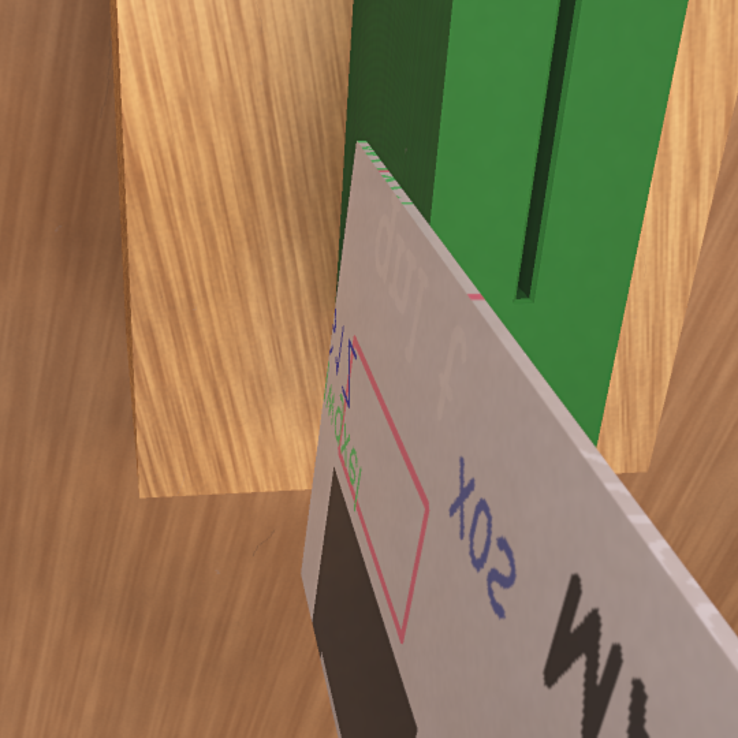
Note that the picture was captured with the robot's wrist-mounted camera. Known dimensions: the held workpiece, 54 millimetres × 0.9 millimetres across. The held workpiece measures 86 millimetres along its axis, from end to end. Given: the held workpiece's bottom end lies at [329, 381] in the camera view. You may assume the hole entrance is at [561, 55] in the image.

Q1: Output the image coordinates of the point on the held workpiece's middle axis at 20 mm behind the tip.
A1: [366, 485]

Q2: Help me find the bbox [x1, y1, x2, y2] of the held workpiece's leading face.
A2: [301, 153, 363, 564]

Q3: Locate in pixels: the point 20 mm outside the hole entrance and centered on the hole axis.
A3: [660, 101]

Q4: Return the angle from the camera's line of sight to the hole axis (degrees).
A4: 26°

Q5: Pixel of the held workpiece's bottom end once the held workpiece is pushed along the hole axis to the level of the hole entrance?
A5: [315, 349]

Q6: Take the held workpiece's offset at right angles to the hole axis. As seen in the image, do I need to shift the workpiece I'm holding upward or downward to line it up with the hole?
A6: upward

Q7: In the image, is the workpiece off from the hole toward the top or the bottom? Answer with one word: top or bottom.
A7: bottom

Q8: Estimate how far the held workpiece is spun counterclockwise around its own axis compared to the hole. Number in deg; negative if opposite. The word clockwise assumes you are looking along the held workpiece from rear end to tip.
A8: -4

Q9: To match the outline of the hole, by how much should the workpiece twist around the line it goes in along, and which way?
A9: Anticlockwise, 4°.

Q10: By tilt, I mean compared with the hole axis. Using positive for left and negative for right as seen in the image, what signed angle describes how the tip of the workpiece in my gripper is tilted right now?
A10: -2°
